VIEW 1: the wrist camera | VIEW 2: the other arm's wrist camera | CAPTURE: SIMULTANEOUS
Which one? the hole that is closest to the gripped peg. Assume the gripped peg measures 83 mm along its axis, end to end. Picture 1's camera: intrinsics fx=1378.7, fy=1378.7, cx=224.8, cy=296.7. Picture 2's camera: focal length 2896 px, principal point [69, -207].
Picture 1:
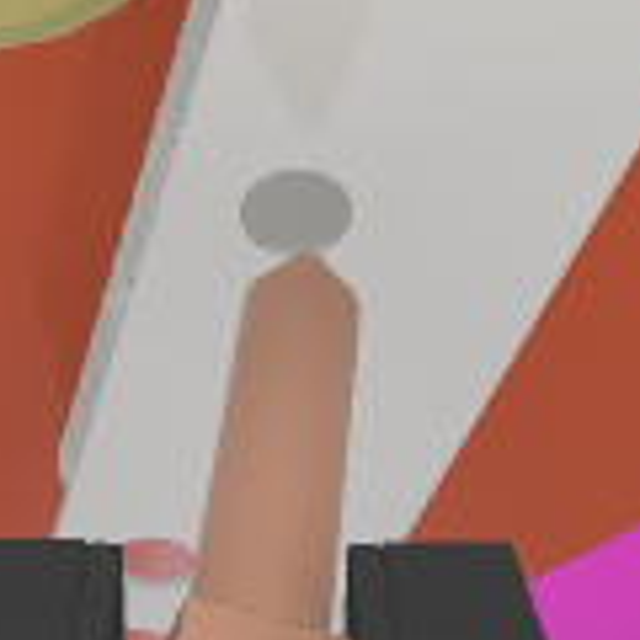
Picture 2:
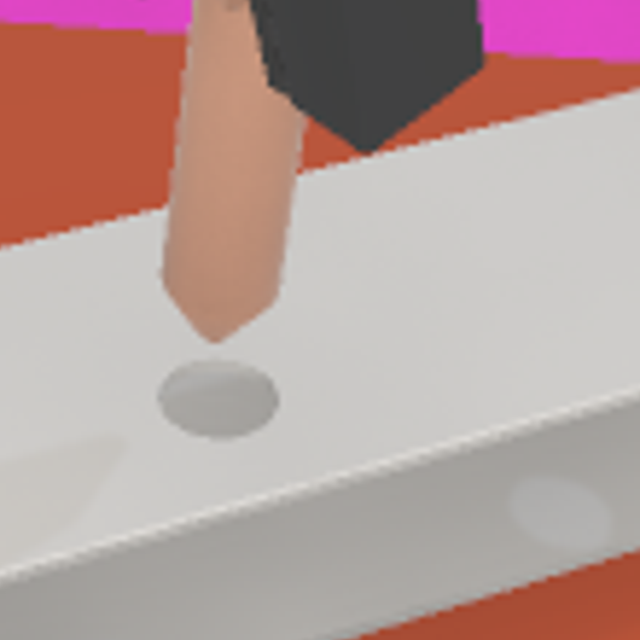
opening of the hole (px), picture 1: [296, 213]
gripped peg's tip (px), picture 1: [308, 263]
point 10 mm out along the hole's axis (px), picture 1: [298, 279]
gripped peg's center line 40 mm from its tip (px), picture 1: [260, 603]
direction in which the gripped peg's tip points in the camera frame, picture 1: [0.14, -0.68, 0.72]
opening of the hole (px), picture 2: [218, 398]
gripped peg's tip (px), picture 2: [213, 330]
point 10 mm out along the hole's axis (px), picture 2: [220, 315]
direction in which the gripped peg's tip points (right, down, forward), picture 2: [-0.07, 0.82, 0.57]
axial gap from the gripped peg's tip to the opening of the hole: 8 mm
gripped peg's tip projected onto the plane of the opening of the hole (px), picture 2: [212, 392]
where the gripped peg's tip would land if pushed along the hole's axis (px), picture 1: [305, 214]
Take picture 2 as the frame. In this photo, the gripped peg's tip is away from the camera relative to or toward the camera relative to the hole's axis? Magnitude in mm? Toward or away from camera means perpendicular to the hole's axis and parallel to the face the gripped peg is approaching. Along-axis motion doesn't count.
away, 1 mm
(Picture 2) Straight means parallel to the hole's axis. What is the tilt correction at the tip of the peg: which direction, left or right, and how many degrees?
Right, 5°
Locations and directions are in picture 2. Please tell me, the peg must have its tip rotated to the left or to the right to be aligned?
To the right.
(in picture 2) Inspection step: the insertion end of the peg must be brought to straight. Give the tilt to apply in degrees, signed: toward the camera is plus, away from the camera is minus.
6°
